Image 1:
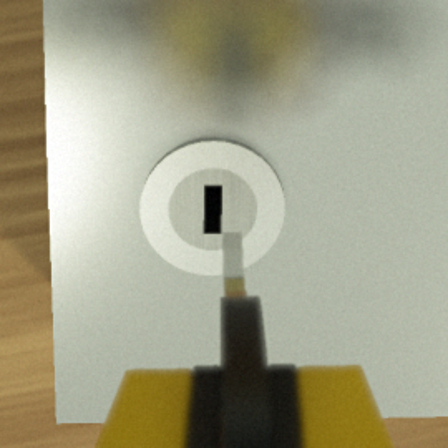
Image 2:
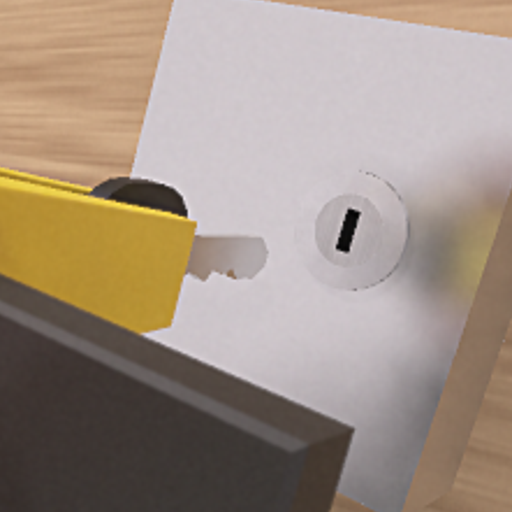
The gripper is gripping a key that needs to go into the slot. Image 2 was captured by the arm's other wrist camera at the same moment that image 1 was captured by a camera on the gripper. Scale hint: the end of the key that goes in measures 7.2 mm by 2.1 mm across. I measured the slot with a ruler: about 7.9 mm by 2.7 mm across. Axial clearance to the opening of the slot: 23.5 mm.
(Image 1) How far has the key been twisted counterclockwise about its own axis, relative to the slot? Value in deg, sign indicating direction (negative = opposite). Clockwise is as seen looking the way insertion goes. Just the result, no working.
1

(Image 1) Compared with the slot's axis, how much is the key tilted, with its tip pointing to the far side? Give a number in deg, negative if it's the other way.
1

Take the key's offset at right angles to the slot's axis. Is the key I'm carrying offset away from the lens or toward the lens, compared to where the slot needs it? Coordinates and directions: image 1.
It's offset toward the lens.

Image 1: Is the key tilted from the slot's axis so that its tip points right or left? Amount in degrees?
1° left

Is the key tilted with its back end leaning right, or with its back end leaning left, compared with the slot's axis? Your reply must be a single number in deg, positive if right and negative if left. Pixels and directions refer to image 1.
1
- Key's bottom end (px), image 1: [231, 247]
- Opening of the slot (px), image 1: [212, 209]
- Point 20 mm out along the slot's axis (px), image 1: [209, 278]
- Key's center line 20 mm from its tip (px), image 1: [236, 345]
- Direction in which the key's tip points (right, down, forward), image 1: [-0.10, -0.20, 0.97]
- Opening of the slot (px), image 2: [348, 230]
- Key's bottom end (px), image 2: [261, 257]
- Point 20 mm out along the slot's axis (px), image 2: [296, 227]
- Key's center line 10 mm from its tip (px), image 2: [227, 257]
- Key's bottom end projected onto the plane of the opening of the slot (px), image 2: [325, 257]
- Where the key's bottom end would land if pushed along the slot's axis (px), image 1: [231, 172]
